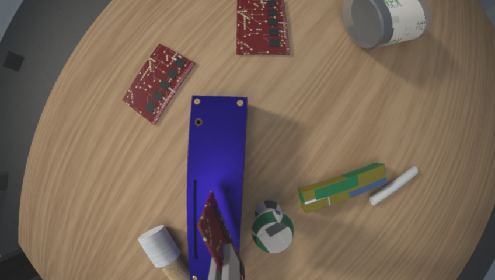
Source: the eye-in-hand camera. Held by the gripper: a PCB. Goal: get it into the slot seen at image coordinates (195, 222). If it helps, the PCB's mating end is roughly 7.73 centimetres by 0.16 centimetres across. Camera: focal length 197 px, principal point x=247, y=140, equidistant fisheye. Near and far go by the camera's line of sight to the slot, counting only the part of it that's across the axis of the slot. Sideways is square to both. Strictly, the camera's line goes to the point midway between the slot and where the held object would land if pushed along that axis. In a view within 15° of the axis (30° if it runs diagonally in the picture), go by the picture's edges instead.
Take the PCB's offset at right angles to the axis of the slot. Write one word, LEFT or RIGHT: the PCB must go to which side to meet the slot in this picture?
LEFT
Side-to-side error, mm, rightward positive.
29 mm
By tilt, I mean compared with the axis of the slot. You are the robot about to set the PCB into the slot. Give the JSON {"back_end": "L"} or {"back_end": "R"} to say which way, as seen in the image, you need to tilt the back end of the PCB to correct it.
{"back_end": "L"}
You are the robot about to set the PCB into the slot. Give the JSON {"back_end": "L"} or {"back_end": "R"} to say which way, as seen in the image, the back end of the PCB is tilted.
{"back_end": "R"}
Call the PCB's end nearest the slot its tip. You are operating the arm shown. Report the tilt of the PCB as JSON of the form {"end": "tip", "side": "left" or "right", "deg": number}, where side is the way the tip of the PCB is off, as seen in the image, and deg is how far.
{"end": "tip", "side": "left", "deg": 5.8}
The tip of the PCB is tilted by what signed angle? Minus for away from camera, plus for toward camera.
+3.1°
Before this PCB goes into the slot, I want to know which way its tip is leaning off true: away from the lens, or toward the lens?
Toward the lens
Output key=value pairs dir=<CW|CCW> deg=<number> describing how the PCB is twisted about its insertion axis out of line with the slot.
dir=CCW deg=21.0
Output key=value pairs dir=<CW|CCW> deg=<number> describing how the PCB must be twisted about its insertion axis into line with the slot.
dir=CW deg=21.0
